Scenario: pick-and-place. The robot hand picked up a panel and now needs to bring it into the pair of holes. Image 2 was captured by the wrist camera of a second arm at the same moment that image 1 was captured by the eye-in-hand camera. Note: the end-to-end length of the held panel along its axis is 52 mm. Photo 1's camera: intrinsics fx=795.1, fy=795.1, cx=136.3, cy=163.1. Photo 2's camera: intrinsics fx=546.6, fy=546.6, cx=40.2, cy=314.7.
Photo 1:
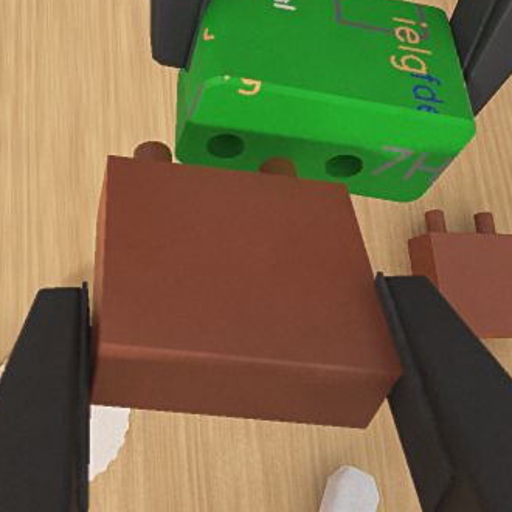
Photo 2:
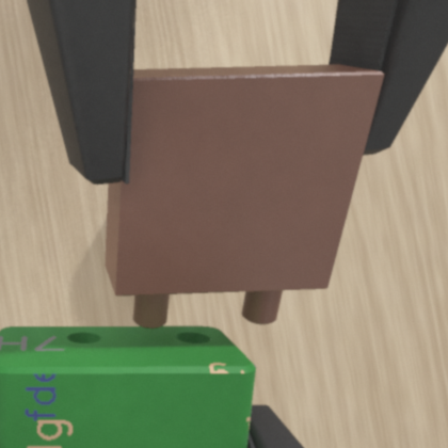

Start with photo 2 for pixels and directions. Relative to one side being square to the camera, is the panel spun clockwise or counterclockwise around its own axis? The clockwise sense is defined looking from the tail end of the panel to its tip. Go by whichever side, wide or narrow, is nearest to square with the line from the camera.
counterclockwise

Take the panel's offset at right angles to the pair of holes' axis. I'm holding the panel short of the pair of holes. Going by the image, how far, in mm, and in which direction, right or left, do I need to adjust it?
14.4 mm, left

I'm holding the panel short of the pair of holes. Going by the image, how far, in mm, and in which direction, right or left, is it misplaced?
14.4 mm, right

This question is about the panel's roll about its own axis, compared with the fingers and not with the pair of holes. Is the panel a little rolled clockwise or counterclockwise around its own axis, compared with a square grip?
clockwise

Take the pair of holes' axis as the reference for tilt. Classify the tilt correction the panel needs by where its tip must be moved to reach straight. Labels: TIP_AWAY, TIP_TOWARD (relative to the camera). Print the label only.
TIP_TOWARD

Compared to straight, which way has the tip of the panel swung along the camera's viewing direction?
Away from the camera
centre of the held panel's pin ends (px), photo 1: (214,161)
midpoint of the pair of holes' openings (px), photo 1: (285,156)
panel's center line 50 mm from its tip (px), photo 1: (240,379)
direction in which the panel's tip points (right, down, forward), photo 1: [0.00, -0.65, 0.76]
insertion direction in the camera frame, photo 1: [0.06, -0.79, 0.60]
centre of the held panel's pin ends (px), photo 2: (204,319)
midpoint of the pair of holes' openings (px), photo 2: (138,337)
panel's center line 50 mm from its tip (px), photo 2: (238,82)
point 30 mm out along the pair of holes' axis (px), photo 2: (145,205)
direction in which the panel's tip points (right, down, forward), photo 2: [0.02, 0.87, 0.49]
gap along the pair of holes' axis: 0.44 cm
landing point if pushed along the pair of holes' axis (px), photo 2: (202,337)
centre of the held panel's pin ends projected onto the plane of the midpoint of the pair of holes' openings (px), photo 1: (214,144)

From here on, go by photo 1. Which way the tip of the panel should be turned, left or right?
It should be turned to the right.

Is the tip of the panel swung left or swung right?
It's swung left.
